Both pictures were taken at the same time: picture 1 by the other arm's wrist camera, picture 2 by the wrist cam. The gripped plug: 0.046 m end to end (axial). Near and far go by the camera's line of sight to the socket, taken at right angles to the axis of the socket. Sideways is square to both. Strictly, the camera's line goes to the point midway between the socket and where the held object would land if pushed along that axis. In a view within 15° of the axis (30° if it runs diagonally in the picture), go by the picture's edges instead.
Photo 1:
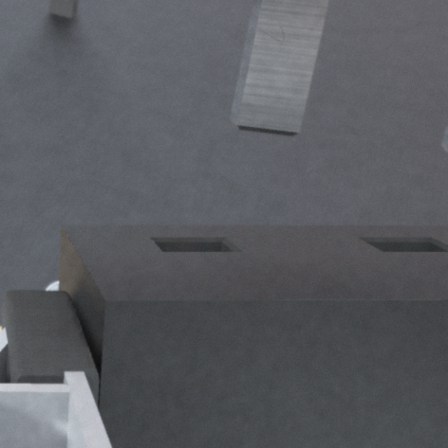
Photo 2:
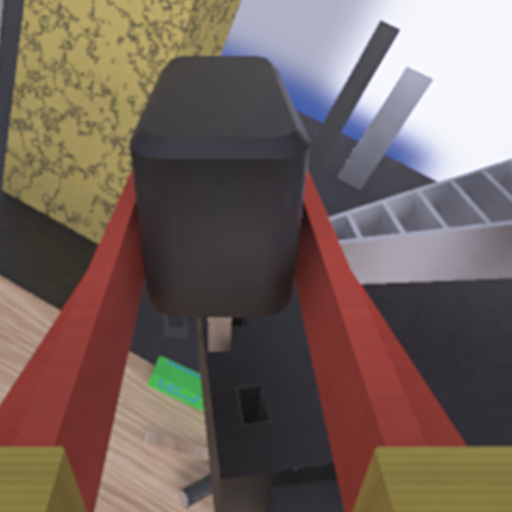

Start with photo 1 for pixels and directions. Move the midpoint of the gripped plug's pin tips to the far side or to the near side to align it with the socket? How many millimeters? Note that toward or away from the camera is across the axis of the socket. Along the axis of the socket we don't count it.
7 mm to the near side

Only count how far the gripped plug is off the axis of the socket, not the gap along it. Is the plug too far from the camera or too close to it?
Too far from the camera, by 7 mm.

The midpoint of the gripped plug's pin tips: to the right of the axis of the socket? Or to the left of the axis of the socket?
right

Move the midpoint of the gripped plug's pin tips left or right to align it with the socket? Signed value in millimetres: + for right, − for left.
-5

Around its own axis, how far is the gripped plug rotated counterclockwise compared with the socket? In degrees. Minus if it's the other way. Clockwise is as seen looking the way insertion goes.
-8

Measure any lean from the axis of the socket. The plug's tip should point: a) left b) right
b

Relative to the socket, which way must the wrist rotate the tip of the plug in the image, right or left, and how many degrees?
Right, 5 degrees
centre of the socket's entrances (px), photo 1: (302, 244)
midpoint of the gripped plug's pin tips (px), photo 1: (370, 144)
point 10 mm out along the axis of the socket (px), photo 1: (314, 146)
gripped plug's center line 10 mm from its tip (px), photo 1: (394, 45)
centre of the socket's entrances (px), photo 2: (243, 354)
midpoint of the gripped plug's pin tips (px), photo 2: (219, 299)
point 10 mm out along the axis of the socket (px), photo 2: (244, 325)
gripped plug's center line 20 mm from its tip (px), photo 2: (219, 222)
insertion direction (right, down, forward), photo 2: [0.00, 0.78, 0.62]
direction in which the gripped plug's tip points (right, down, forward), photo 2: [0.00, 0.84, 0.54]
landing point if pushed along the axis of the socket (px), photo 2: (219, 327)
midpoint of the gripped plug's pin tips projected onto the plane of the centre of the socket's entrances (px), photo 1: (357, 234)

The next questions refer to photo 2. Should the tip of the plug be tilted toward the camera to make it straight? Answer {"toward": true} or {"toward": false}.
{"toward": false}

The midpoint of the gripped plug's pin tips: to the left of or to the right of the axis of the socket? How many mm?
5 mm left
